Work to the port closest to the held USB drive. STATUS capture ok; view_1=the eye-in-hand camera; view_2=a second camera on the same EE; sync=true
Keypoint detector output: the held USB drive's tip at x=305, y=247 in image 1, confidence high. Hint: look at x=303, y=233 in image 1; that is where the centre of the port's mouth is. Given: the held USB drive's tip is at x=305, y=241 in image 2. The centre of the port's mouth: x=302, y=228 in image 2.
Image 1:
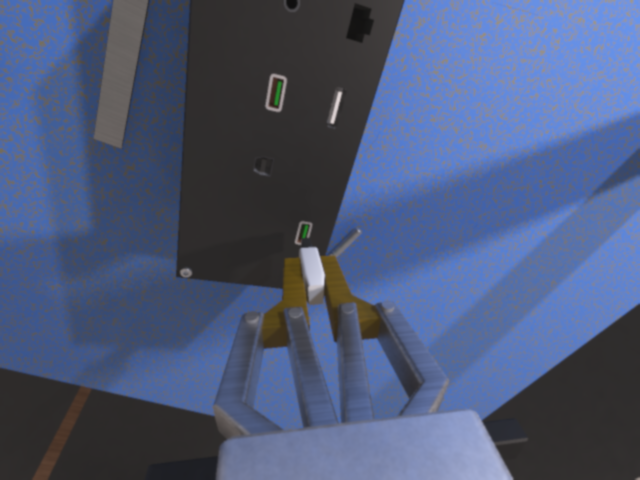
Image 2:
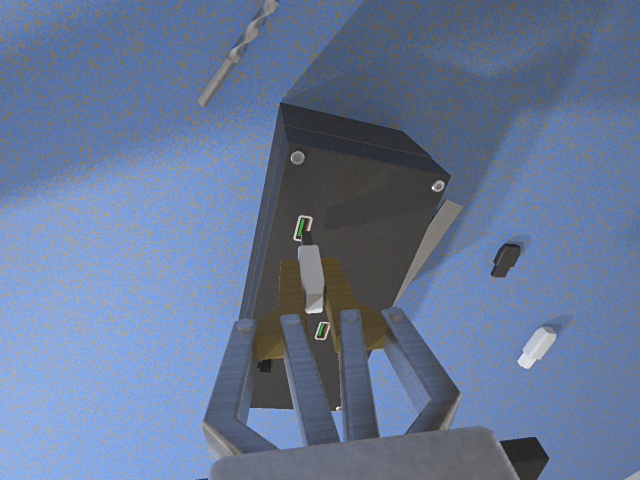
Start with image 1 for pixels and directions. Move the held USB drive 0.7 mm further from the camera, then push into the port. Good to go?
Not yet. That move goes the wrong way. Tilt the held USB drive's rear end 3.6° further from the camera, pivoting on its leading end. Roll it 13.5° clockwise, as seen from its rear end. Move the held USB drive 0.7 mm nearer to the camera. Then push it straight in.

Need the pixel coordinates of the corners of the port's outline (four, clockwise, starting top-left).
x=301, y=223, x=310, y=224, x=305, y=243, x=296, y=242

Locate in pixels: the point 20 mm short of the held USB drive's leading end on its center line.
x=310, y=269

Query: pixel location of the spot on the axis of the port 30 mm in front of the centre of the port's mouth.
x=309, y=266

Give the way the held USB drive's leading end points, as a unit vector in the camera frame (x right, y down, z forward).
[-0.15, -0.47, 0.87]

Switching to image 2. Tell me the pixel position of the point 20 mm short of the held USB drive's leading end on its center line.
x=309, y=269

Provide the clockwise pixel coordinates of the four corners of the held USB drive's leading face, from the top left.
x=300, y=231, x=310, y=230, x=310, y=251, x=300, y=252

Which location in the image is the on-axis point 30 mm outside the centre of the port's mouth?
x=309, y=264

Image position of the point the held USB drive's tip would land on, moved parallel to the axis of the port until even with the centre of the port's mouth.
x=303, y=227

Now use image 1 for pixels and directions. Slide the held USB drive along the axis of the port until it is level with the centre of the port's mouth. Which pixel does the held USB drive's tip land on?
x=303, y=234
